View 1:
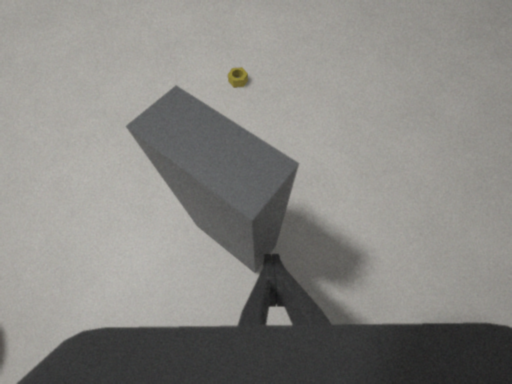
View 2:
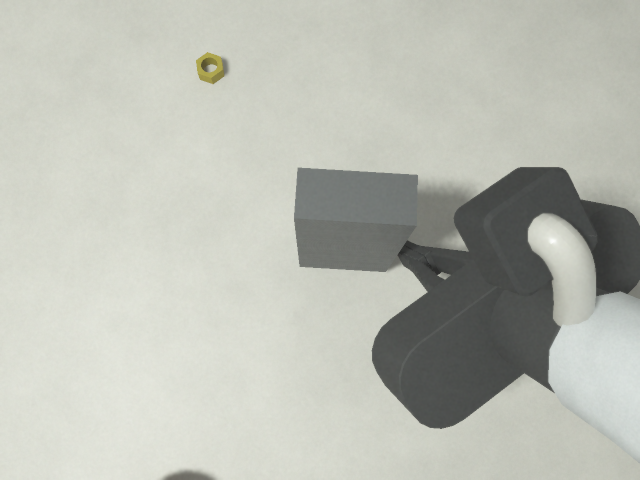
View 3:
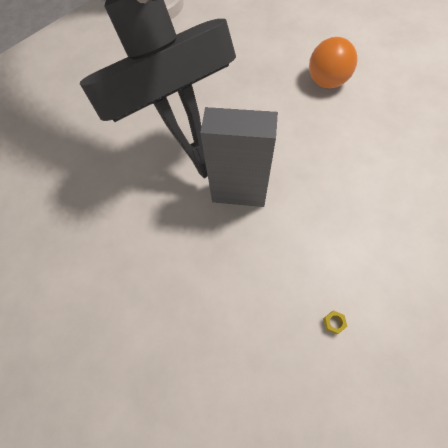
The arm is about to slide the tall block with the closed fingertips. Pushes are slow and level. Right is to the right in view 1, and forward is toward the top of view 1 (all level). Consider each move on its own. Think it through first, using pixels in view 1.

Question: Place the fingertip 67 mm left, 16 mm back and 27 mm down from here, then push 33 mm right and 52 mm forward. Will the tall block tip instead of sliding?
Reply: Center of mass: (227, 207)
Path: (179, 294) to (227, 225)
The push is 5 mm up, and the edge of the base is 14 mm past the center of mass.
Tipping takes table friction over about 2.8, and most tables have less.
Answer: No

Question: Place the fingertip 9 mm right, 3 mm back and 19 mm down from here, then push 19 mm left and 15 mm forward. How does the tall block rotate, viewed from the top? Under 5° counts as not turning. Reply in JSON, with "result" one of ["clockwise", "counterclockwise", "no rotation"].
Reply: Center of mass: (227, 207)
Path: (282, 273) to (256, 252)
Looking along the push, its line passes 2 mm left of the center of mass.
That leaves almost no lever to turn it.
Answer: {"result": "no rotation"}
